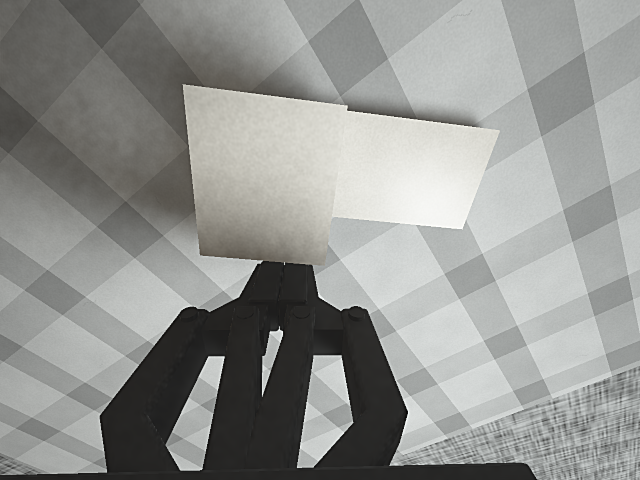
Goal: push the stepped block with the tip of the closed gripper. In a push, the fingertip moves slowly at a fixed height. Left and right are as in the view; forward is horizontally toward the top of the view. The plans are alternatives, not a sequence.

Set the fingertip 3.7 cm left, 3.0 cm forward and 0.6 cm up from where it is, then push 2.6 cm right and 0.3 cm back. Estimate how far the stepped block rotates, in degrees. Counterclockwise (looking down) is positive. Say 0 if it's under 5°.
18

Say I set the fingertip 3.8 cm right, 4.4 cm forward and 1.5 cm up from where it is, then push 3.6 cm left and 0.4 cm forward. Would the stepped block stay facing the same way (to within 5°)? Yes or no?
No
